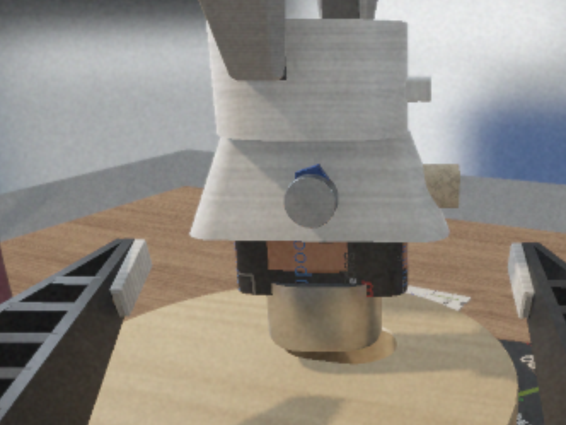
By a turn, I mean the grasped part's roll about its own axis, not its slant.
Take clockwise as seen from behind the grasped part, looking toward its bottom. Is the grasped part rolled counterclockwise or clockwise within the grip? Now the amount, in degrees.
14 degrees counterclockwise
